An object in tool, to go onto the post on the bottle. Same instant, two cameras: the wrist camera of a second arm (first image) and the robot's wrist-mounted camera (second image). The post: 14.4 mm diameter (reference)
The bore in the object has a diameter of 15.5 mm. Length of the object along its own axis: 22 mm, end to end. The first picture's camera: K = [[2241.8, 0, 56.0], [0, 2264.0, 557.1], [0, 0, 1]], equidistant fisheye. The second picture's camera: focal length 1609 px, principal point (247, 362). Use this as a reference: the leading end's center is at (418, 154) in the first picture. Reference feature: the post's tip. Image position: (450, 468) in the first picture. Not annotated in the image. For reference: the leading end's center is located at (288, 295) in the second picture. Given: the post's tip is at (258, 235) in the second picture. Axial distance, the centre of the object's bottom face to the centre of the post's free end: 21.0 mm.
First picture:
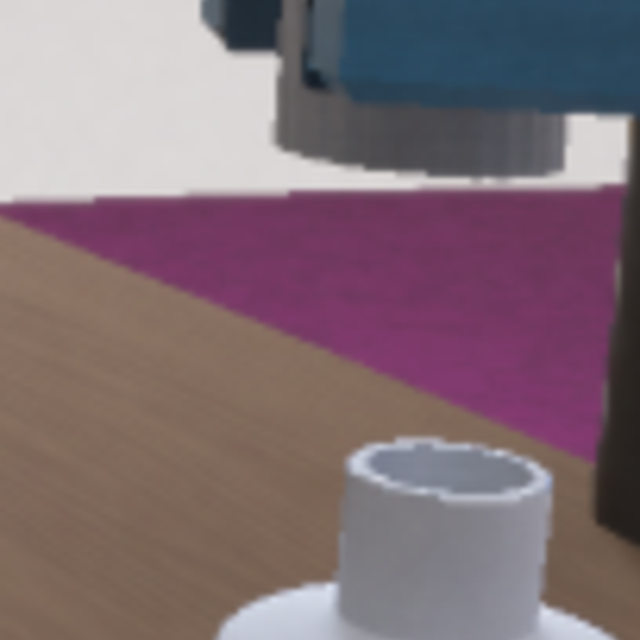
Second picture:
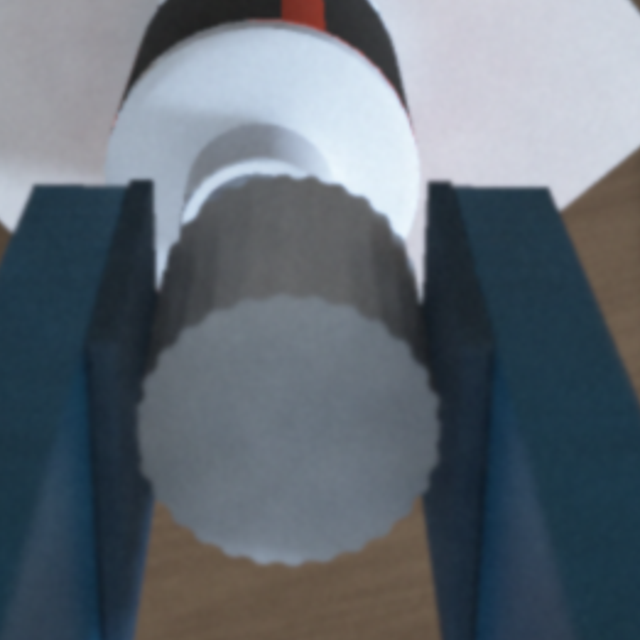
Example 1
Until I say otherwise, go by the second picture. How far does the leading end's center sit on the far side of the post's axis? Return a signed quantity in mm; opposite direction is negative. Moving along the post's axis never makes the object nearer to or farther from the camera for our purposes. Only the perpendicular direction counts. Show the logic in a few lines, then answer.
The second picture: leading end at (288, 295), post at (258, 235)
The first picture: leading end at (418, 154), post at (450, 468)
Let g be the gap along the axis, d the offset away from the second picture's camera, and s the offset to the right in the second picture
s ≈ 2.6 mm
In the second picture it looks 4.4 mm out along the axis: 0.36 g + 0.93 d - 0.02 s = 4.4
In the first picture it looks 20.6 mm out along the axis: 0.96 g + 0.09 d + 0.25 s = 20.6
Solving: g = 21.1 mm, d = -3.4 mm
Answer: -3.4

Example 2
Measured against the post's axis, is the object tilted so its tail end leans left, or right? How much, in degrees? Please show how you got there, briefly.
Leading end at (288, 295)
20 mm back along its center line: (287, 417)
If it were straight, that would be at (287, 417)
The difference has a component of 0.0 px left
At about 15.3 px/mm, that's 0.0 / 15.3 = 0.0 mm
Its tail end leans asin(0.0 / 20) = 0° that way
Answer: 0 degrees

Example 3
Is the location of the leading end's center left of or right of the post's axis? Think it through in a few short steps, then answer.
Leading end at (288, 295), post at (258, 235)
Gap along the axis ≈ 21.0 mm
Pushed straight on, it lands at (289, 200)
Its miss has a component of 29.7 px right
Scale that way ≈ 11.27 px/mm
Offset = 29.7 / 11.27 = 2.6 mm
Answer: right

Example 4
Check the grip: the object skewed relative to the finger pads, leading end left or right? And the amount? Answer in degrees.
0 degrees
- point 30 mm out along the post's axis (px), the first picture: (489, 27)
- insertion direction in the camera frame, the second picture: [0.03, -0.44, 0.90]
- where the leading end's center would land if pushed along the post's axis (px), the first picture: (392, 457)
